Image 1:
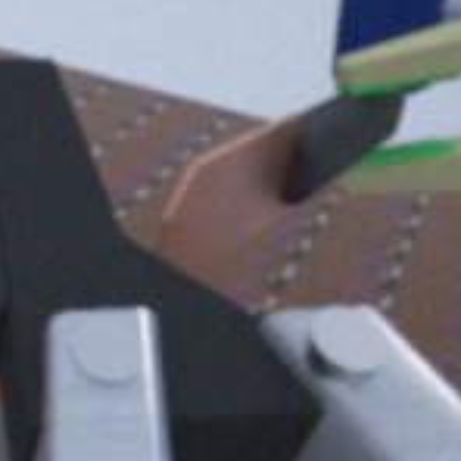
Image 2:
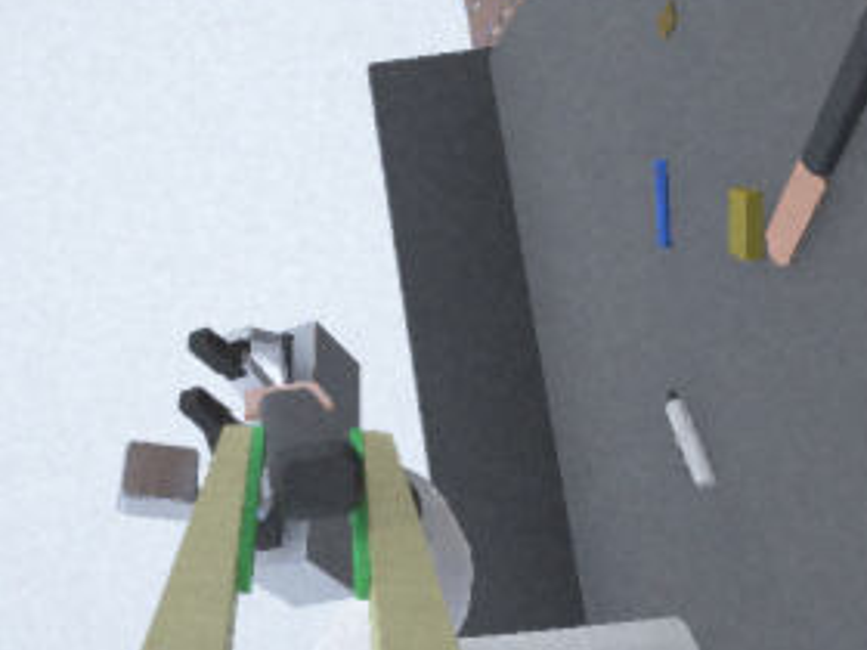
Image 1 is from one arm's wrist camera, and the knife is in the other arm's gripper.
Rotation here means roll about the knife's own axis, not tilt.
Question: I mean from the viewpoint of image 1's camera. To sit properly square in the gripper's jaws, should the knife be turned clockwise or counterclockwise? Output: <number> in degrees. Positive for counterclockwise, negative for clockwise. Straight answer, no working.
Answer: 9
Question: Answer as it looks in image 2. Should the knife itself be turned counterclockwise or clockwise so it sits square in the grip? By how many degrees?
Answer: 9° clockwise
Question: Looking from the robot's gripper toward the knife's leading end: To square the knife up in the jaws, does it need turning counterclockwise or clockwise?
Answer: clockwise
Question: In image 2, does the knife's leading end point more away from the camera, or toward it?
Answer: away
